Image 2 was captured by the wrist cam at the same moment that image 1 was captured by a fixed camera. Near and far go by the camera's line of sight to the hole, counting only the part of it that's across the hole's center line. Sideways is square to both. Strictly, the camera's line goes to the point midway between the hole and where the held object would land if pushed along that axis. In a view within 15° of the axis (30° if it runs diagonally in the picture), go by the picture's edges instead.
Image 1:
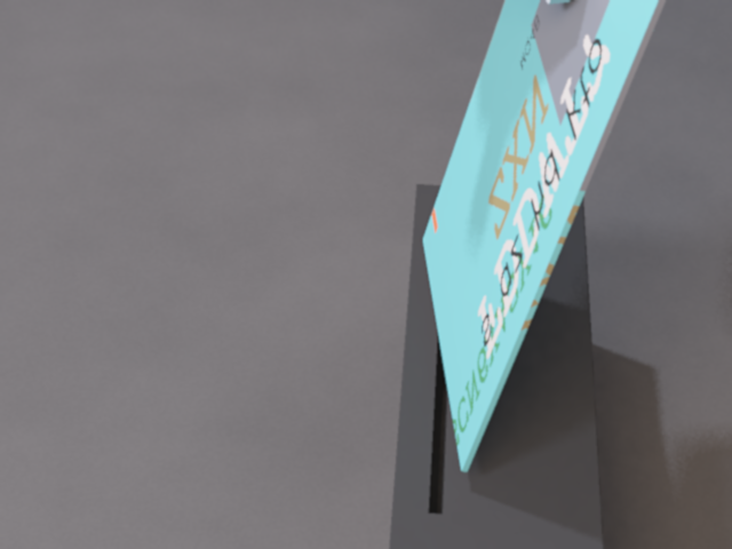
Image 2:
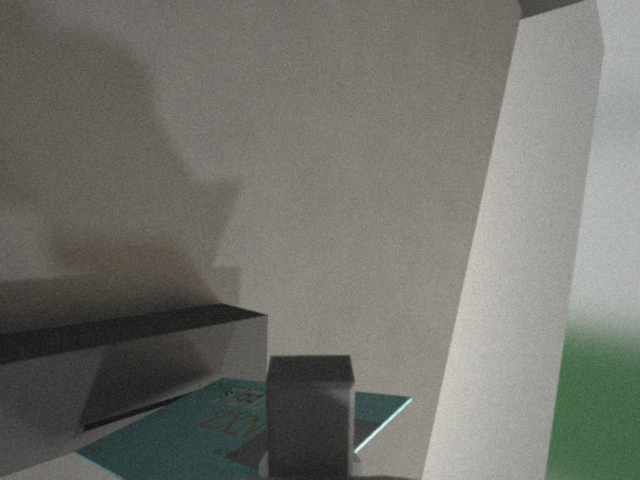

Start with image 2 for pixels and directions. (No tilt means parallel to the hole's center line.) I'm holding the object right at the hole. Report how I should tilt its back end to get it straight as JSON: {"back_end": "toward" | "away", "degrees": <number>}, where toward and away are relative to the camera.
{"back_end": "away", "degrees": 8}
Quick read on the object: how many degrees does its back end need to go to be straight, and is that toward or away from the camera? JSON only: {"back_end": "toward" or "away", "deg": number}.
{"back_end": "away", "deg": 8}
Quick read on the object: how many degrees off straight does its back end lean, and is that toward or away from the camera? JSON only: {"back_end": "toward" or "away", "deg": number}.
{"back_end": "toward", "deg": 8}
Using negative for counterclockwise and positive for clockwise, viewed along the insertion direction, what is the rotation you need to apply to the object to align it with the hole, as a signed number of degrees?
+9°
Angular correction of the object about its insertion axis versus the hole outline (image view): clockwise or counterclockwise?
clockwise
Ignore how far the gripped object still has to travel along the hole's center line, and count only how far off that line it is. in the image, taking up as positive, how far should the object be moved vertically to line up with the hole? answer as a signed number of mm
+3.5 mm
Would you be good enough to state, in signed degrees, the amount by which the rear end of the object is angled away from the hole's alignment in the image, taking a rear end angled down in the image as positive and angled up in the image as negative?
-9°
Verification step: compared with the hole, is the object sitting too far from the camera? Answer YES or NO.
NO
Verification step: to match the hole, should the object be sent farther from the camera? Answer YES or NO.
YES
